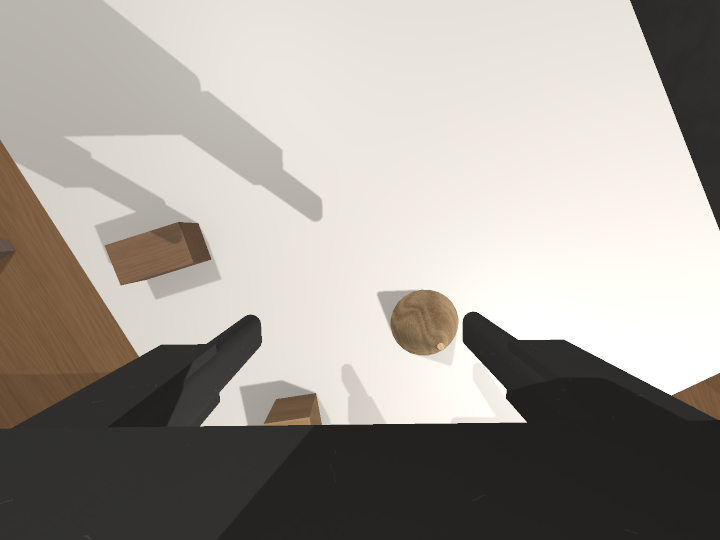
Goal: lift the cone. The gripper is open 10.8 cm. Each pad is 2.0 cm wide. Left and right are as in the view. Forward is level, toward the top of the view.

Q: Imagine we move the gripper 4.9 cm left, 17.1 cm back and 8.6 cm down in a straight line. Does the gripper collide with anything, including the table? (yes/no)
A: no
